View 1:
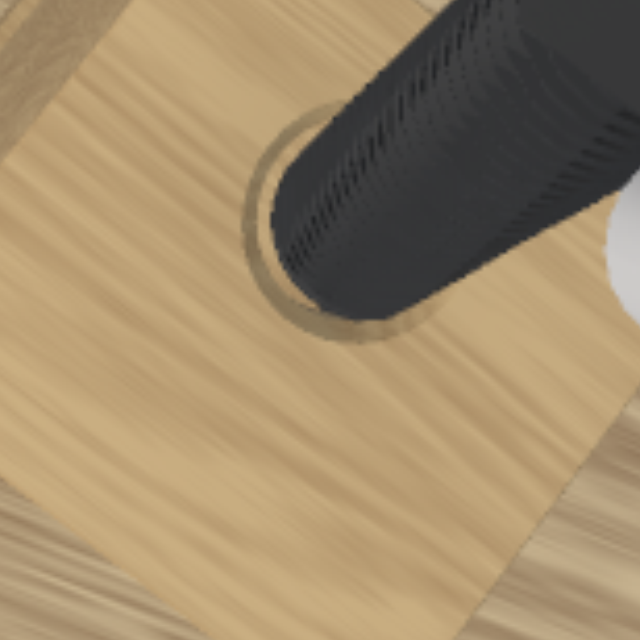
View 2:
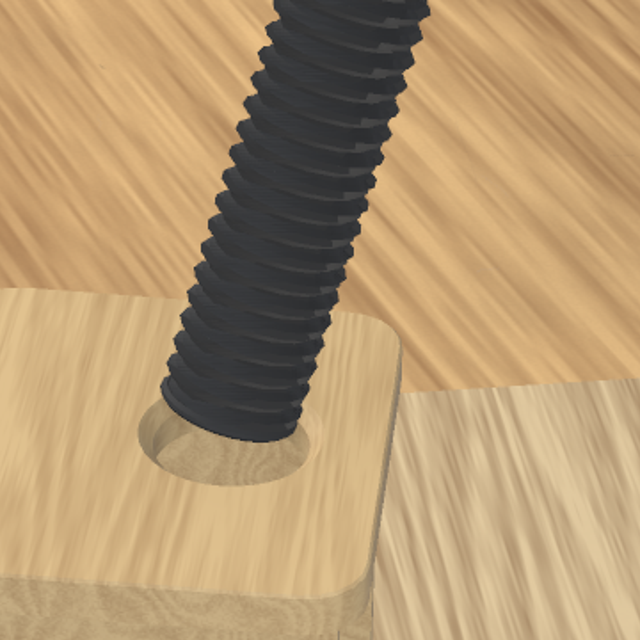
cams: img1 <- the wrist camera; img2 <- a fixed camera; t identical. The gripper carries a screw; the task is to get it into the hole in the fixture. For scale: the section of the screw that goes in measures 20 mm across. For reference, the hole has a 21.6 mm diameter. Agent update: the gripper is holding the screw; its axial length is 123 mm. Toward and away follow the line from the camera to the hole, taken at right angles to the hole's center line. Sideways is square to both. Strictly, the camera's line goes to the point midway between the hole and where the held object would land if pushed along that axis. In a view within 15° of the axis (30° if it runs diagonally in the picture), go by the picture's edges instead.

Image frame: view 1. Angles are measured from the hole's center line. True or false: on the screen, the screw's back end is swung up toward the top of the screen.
True
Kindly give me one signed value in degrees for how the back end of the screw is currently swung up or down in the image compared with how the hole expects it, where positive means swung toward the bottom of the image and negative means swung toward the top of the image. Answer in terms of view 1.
-16.0°
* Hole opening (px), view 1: (362, 220)
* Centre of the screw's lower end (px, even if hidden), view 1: (361, 225)
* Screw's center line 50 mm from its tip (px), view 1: (504, 115)
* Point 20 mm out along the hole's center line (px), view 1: (414, 251)
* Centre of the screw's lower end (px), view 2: (227, 410)
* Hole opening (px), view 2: (231, 432)
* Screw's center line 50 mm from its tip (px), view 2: (331, 73)
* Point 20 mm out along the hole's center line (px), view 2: (231, 308)
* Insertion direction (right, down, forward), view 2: [-0.07, 0.78, 0.62]
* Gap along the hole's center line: 3.1 mm
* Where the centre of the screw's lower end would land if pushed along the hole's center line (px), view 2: (227, 429)
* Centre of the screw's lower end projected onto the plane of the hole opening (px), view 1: (353, 220)
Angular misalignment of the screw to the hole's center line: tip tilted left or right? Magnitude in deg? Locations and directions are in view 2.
Left, 15.8°
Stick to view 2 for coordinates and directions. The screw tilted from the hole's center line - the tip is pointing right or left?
Left
